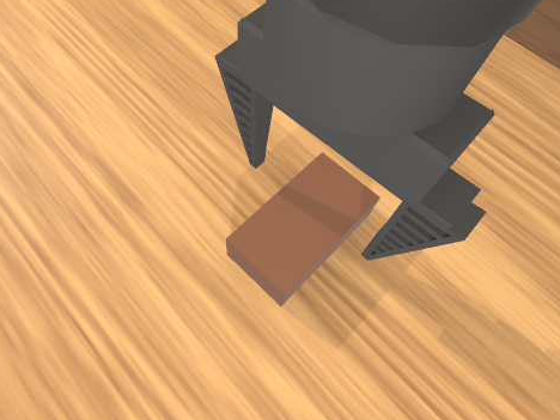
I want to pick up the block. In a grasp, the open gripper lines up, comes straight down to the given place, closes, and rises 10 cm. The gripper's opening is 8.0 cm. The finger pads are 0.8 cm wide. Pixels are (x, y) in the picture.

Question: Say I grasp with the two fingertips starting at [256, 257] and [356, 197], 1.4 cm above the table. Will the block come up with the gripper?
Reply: No.
